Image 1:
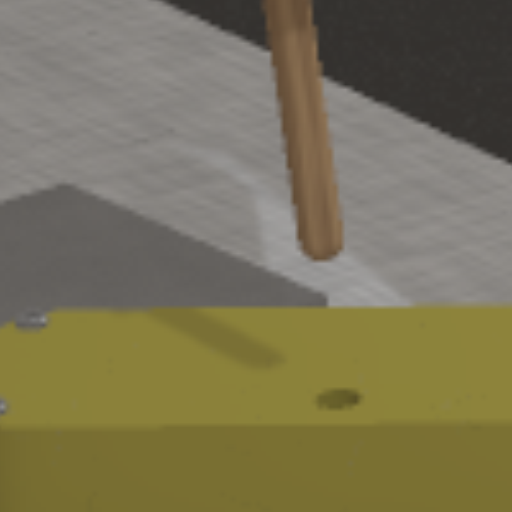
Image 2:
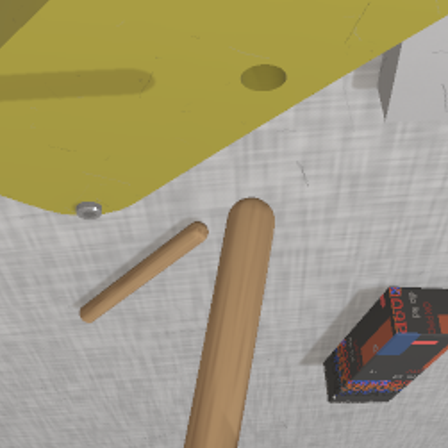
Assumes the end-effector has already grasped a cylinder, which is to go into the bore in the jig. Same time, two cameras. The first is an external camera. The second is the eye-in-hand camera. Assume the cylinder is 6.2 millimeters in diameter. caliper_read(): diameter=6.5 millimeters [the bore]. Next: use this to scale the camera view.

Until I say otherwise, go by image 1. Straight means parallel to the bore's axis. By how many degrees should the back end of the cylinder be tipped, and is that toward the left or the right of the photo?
6°, toward the right.
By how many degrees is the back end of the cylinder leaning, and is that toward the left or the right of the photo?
6°, toward the left.
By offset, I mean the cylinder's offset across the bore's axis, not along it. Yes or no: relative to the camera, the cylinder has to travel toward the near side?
Yes
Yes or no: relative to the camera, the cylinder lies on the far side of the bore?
Yes
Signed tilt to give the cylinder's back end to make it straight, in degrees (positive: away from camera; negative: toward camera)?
-10°
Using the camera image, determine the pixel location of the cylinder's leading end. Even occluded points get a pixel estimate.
[324, 261]
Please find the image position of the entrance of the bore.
[338, 399]
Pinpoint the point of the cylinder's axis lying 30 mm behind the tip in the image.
[293, 49]
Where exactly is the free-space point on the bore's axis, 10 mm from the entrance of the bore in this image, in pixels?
[335, 332]
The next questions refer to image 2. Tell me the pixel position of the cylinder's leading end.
[254, 201]
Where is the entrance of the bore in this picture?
[263, 78]
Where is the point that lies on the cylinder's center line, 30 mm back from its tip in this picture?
[215, 421]
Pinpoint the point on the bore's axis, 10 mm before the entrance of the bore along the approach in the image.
[268, 137]
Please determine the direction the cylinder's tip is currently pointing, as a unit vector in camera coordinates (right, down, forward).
[0.19, -0.91, 0.36]
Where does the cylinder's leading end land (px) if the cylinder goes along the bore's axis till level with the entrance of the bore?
[246, 77]
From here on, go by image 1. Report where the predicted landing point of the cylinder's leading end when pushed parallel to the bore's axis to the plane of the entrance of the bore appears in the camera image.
[330, 393]
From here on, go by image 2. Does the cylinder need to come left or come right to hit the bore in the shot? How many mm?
Right, 2.3 mm
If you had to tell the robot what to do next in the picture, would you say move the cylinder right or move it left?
I'd say move it right.
